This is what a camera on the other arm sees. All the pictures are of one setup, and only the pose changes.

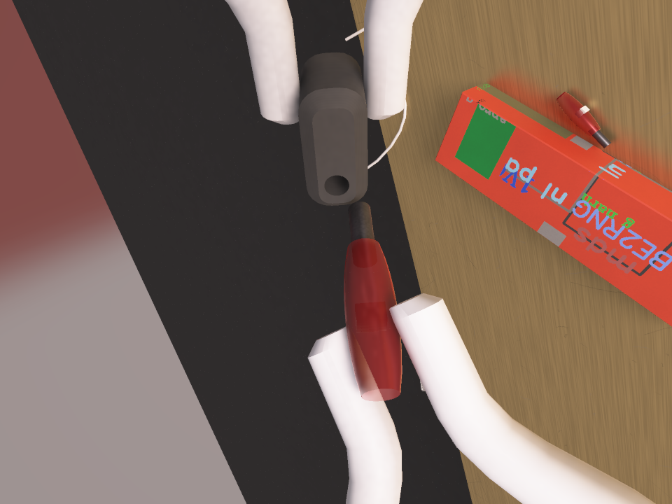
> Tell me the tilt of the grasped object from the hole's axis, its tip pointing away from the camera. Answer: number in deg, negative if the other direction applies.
-12

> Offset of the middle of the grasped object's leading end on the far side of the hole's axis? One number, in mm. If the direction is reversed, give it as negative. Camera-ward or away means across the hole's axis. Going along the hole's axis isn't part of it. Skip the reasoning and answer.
4.8

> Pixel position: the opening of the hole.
(336, 185)

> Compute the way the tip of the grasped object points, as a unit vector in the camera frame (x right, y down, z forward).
[-0.06, -0.82, 0.56]

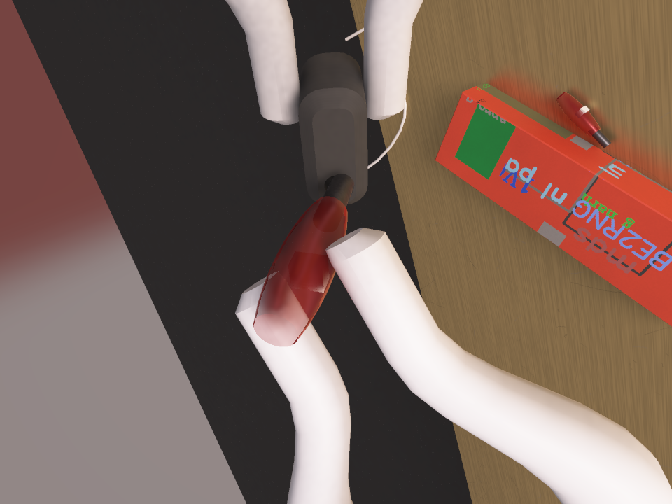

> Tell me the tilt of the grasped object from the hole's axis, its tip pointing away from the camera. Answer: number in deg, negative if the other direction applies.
6

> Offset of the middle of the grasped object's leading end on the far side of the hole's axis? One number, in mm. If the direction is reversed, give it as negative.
-2.1

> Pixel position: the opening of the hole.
(336, 185)

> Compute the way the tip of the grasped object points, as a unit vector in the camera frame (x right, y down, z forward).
[0.24, -0.61, 0.75]

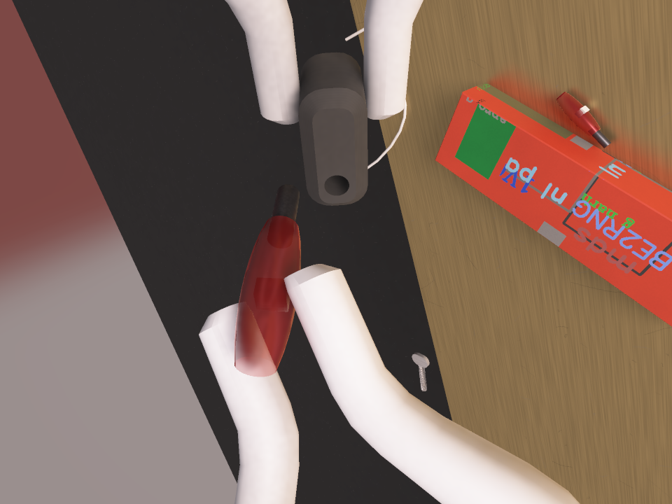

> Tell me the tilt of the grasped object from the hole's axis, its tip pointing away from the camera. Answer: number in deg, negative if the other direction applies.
-5

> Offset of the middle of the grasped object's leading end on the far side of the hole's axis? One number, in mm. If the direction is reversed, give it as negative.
1.6

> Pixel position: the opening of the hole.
(336, 185)

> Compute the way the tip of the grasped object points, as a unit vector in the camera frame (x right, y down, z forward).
[0.06, -0.75, 0.66]

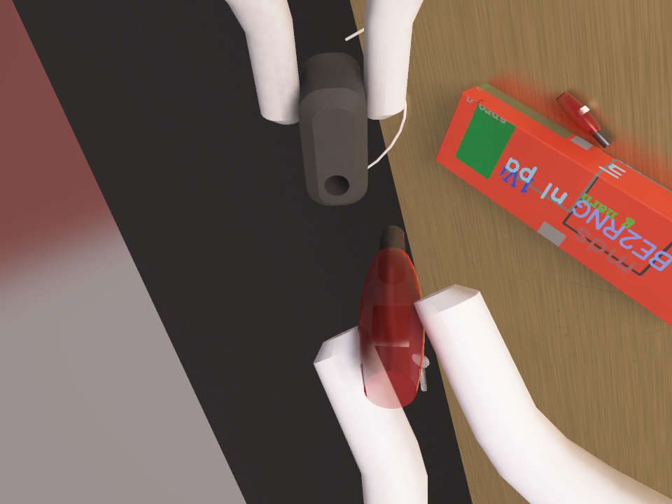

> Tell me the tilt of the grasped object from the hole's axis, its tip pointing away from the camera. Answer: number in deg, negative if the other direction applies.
14

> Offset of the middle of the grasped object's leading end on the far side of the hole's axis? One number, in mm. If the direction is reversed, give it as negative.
4.6

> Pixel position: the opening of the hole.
(336, 185)

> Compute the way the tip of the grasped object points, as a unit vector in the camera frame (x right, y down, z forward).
[0.11, -0.51, 0.85]

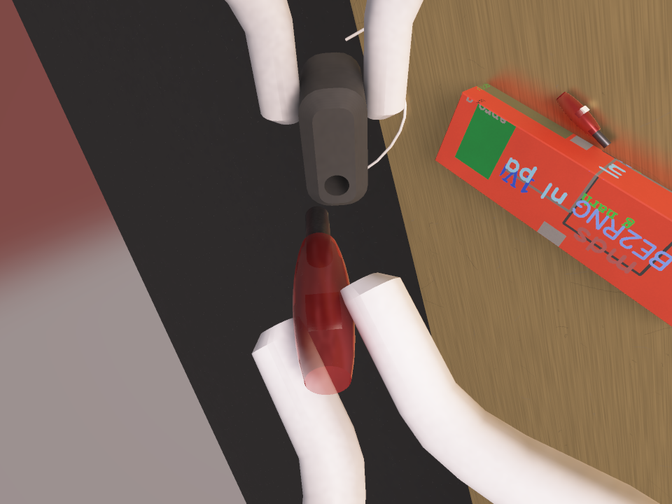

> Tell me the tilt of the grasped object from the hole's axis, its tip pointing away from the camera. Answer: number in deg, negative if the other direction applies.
5

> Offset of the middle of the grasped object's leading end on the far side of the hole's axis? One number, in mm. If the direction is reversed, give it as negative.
2.7

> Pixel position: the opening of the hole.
(336, 185)

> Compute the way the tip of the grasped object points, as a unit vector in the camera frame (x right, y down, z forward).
[-0.07, -0.63, 0.78]

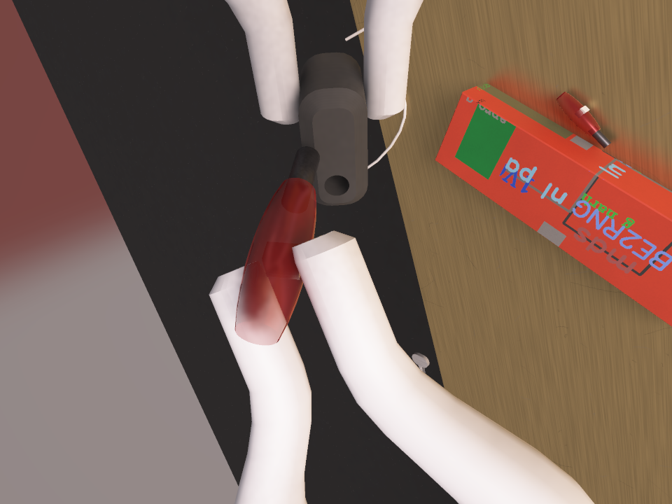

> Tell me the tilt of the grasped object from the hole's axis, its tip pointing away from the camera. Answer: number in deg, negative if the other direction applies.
-6

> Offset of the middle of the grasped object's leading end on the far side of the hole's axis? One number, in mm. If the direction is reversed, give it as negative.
-7.0

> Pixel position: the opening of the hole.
(336, 185)

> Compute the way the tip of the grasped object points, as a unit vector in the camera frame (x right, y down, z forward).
[0.14, -0.76, 0.63]

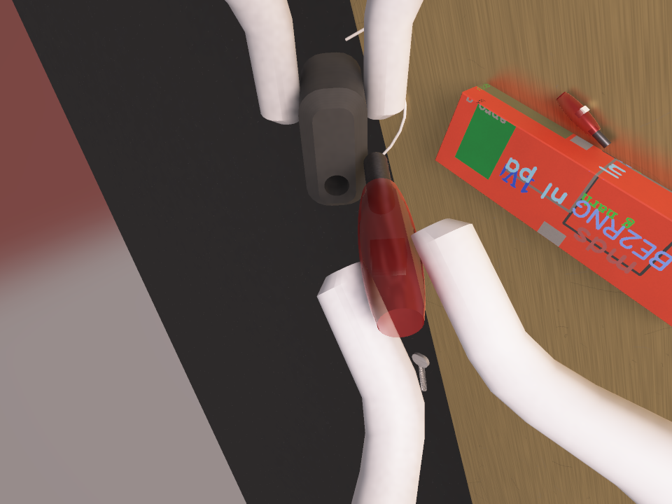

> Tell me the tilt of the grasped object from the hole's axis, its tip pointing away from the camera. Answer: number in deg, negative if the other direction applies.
0

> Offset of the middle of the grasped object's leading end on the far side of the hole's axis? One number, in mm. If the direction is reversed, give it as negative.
-4.8

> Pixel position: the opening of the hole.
(336, 185)

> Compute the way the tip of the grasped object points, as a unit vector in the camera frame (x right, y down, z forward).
[-0.03, -0.69, 0.72]

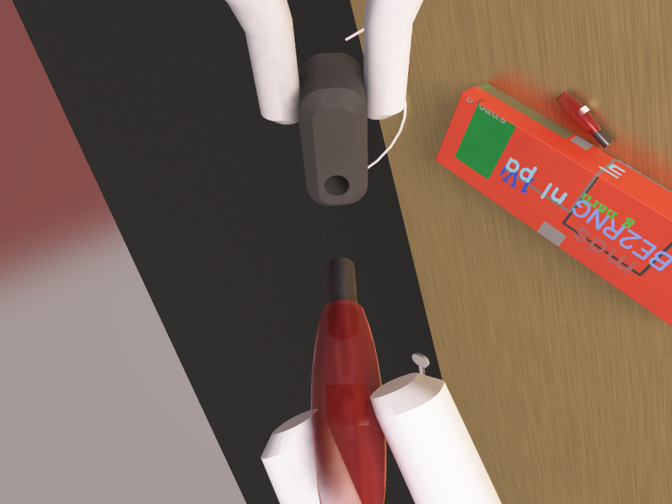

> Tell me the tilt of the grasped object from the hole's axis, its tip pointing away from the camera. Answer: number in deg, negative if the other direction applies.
0

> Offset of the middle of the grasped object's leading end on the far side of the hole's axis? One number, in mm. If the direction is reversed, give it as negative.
0.0

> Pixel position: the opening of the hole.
(336, 185)

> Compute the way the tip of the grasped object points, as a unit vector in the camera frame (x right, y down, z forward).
[-0.03, -0.69, 0.72]
